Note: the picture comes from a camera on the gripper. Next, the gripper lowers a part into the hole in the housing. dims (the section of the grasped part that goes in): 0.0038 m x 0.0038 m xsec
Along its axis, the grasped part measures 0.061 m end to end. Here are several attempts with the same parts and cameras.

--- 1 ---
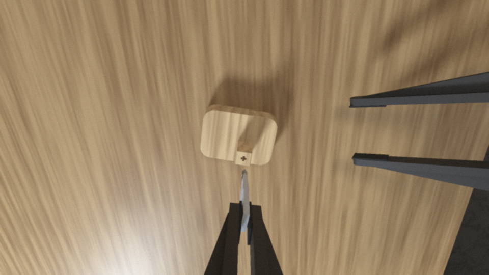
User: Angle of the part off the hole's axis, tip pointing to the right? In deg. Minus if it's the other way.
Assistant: -1
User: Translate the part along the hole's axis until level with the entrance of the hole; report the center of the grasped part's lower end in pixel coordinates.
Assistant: (245, 158)
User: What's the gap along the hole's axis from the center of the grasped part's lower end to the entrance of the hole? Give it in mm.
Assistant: 17.0 mm

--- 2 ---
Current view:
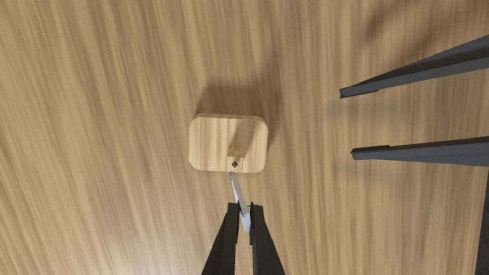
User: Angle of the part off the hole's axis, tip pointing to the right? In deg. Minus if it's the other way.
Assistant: -10
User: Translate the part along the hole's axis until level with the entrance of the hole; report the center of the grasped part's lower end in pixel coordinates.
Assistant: (231, 171)
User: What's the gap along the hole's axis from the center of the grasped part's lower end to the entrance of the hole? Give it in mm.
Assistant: 2.3 mm

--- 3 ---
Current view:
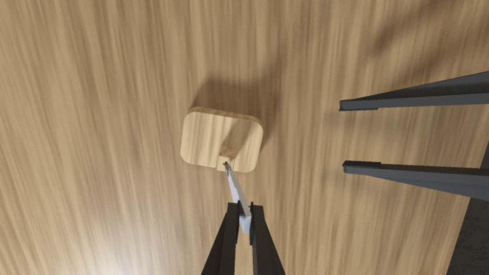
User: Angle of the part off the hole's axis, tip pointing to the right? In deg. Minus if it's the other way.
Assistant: -13
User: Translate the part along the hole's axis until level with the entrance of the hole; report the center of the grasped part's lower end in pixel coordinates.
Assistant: (227, 164)
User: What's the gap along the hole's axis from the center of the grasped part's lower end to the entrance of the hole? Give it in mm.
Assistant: 2.0 mm

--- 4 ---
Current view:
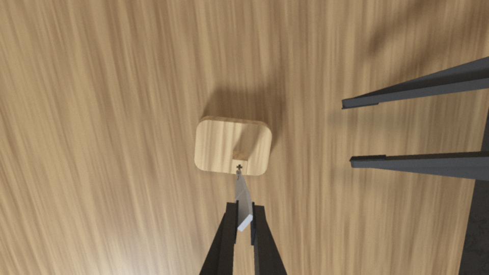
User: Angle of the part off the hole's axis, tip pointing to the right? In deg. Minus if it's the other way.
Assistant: -3
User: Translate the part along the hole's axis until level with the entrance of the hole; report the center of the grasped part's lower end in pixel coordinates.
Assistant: (238, 165)
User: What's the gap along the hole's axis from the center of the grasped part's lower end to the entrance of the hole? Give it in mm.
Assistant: 9.5 mm

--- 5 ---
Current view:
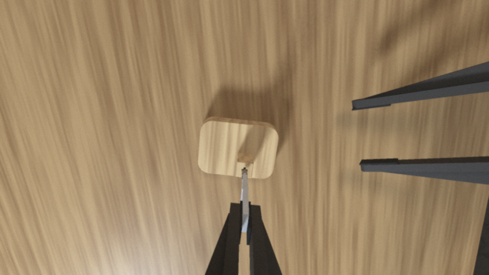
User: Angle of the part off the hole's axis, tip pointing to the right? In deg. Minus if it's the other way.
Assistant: 0
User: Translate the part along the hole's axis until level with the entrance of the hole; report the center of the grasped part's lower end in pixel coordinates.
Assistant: (244, 170)
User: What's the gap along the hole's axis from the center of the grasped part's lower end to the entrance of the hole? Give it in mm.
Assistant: 1.6 mm

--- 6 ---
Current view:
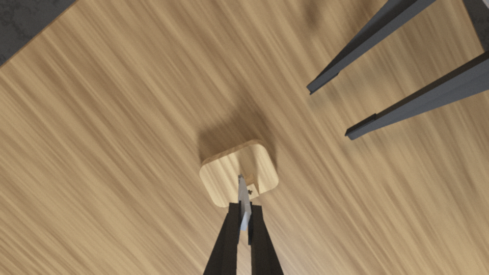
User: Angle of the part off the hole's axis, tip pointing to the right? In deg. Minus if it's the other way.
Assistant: -3
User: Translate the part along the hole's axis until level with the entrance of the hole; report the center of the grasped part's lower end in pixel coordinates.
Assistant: (240, 169)
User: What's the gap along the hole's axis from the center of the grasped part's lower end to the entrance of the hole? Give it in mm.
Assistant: 11.2 mm
